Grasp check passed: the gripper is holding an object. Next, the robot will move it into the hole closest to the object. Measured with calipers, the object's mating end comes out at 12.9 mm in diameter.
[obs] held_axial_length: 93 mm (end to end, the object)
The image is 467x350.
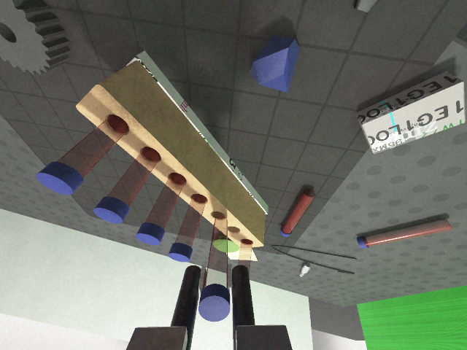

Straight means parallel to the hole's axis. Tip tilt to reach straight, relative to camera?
35° toward the camera.

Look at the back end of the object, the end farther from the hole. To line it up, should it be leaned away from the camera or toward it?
Away

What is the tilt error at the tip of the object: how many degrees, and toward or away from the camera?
35° away from the camera

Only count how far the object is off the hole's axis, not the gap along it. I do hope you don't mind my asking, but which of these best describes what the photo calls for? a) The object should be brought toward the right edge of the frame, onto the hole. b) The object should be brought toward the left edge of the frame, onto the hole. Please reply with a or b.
b

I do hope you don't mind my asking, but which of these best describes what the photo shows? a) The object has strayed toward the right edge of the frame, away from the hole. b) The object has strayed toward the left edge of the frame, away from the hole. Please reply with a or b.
a

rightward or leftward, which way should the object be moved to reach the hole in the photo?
leftward

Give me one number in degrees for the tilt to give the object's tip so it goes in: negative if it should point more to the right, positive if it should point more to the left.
-4°

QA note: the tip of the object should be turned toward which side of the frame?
Right

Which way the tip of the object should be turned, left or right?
It should be turned to the right.
